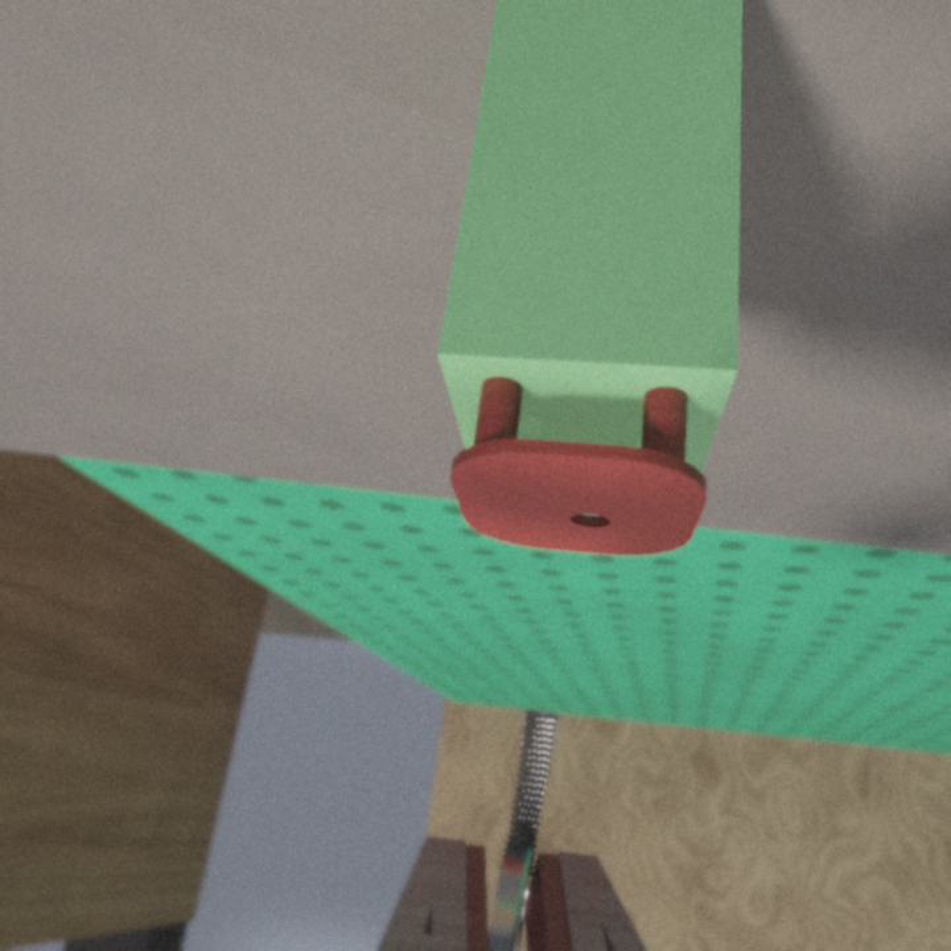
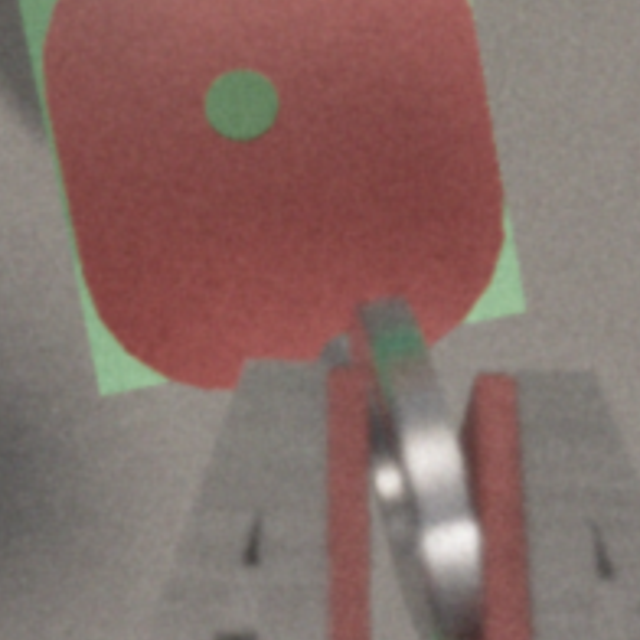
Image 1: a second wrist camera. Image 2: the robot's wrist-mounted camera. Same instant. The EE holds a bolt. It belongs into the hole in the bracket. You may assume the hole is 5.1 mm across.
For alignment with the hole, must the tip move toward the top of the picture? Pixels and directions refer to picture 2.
yes
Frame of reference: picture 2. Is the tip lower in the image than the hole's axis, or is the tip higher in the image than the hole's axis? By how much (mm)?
lower, 11 mm
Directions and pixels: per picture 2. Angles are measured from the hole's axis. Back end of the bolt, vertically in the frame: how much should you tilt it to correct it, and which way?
2°, down
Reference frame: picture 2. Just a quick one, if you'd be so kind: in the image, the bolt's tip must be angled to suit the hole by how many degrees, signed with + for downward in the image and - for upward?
-2°
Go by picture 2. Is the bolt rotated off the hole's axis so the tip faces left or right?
left
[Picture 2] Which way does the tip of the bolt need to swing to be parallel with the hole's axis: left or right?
right
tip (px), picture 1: [542, 712]
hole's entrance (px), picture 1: [590, 520]
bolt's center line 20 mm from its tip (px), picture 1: [508, 924]
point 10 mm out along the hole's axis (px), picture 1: [583, 596]
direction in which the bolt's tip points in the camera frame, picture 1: [0.19, -0.92, 0.35]
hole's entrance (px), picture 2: [242, 106]
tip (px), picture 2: [349, 364]
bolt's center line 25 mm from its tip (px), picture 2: [427, 498]
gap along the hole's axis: 26 mm
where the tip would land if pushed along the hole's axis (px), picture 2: [318, 262]
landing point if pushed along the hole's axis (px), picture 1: [564, 483]
